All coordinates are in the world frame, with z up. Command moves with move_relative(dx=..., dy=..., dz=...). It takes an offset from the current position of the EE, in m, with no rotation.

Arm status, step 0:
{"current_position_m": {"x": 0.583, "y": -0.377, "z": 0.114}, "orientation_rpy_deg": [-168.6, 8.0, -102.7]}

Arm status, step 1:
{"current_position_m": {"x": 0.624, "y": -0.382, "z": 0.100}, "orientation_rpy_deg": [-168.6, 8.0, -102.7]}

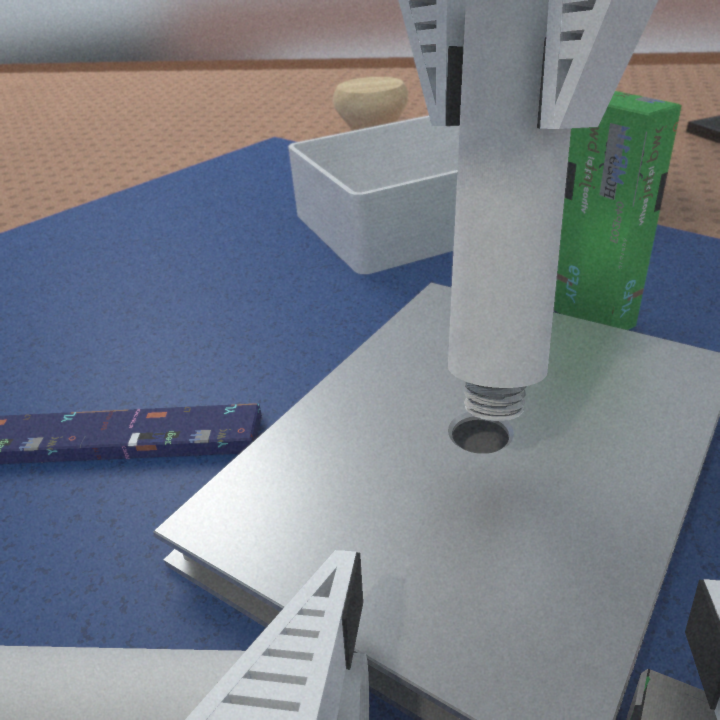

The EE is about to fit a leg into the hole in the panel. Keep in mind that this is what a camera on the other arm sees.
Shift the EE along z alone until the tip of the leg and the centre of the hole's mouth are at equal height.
move_relative(dx=0.000, dy=0.000, dz=-0.017)

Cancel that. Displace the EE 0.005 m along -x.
move_relative(dx=-0.005, dy=0.000, dz=0.000)

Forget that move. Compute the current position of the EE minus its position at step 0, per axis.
{"x": 0.041, "y": -0.005, "z": -0.014}
